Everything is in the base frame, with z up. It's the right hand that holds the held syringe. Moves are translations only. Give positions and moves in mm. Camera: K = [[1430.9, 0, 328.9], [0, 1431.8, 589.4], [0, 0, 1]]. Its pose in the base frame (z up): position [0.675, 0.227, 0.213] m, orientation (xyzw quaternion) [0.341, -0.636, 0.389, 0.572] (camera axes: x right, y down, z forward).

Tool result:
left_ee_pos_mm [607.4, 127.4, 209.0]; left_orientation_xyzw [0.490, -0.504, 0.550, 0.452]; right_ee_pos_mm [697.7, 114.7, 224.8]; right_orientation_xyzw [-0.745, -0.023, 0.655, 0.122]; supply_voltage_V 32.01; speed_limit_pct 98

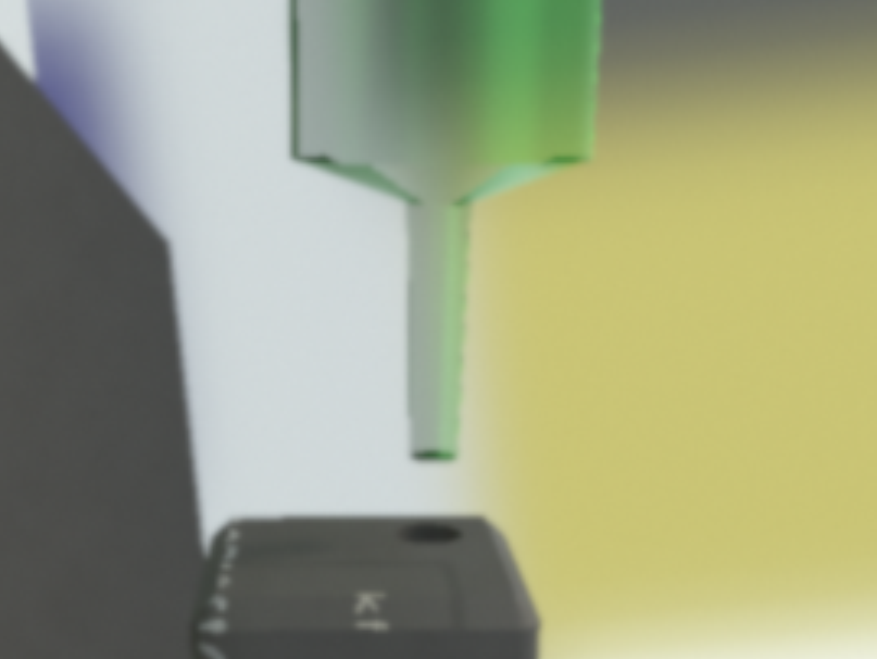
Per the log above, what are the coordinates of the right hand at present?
[697.7, 114.7, 224.8]

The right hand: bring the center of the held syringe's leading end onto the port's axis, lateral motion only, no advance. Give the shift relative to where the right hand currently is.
[-0.1, -1.1, -0.2]
